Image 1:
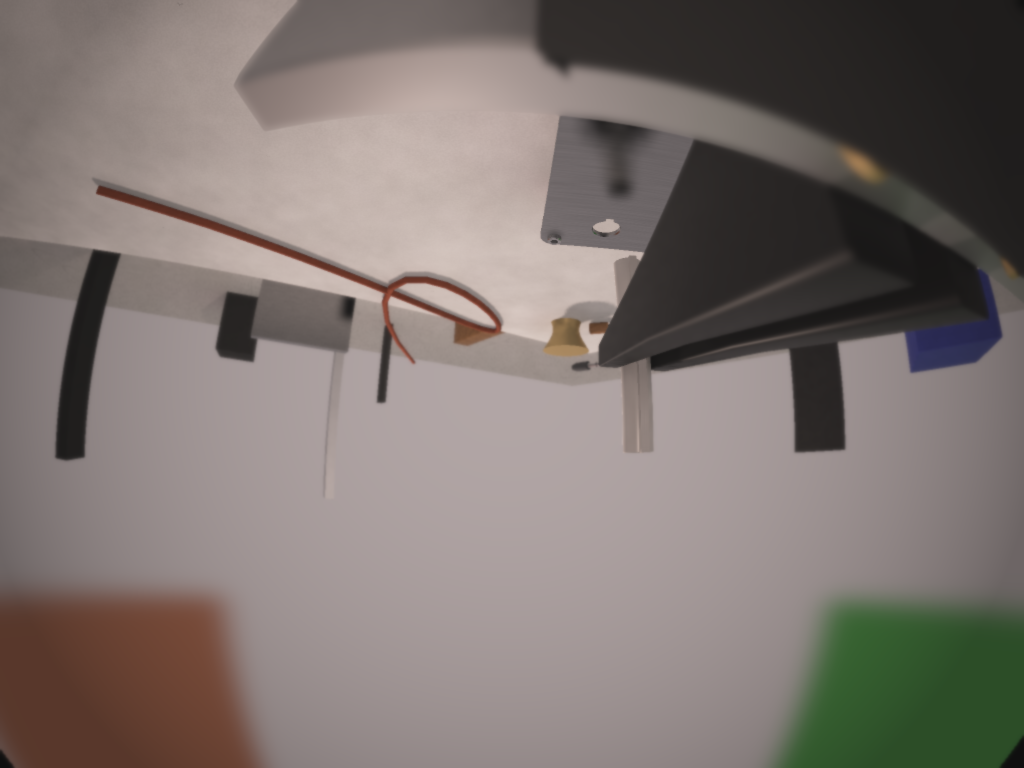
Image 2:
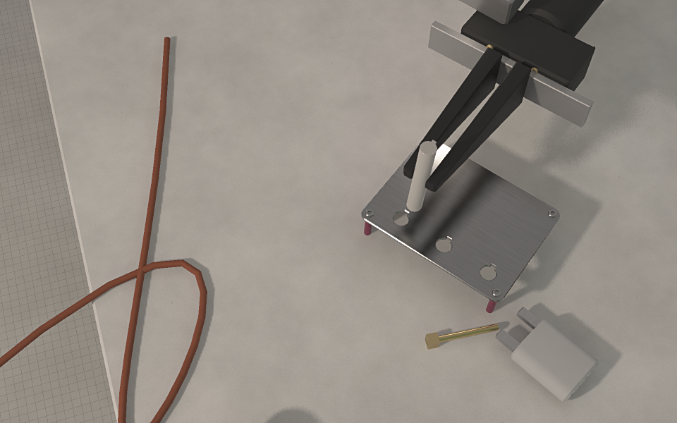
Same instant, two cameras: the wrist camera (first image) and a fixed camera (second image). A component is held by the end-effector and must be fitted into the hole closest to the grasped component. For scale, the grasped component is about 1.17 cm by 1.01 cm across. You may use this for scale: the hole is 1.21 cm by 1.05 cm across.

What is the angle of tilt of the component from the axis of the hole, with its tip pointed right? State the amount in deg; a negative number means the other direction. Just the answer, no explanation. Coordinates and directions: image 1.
-1.8

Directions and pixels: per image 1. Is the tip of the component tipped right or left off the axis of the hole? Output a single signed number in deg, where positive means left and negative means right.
1.8

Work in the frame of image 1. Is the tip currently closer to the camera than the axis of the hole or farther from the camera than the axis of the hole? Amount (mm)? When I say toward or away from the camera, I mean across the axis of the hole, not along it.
Closer, 2.6 mm

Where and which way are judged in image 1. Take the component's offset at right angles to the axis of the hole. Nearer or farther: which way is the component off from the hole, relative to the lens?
Nearer

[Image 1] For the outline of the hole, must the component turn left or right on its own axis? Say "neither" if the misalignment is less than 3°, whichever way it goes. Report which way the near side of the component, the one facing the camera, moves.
neither
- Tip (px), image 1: [627, 263]
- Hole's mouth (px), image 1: [606, 229]
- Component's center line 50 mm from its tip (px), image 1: [637, 405]
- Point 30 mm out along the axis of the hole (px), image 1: [610, 302]
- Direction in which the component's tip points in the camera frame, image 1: [0.01, -0.98, 0.18]
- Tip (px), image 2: [414, 205]
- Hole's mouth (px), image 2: [401, 218]
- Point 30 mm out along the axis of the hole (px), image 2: [405, 194]
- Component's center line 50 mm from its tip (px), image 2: [425, 162]
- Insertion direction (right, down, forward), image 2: [-0.03, 0.53, 0.85]
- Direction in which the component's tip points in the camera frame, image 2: [-0.06, 0.51, 0.86]
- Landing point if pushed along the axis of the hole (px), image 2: [411, 218]
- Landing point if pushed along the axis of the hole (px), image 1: [623, 224]
